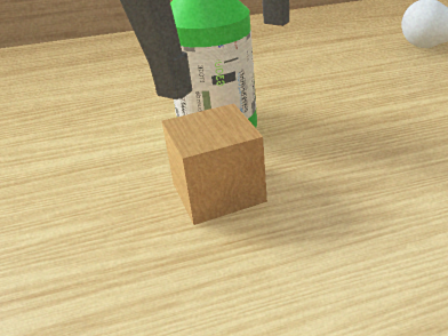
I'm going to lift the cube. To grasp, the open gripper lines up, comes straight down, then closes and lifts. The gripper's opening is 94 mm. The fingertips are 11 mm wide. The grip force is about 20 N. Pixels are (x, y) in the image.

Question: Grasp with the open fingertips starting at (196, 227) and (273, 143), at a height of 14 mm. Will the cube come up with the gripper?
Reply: No.
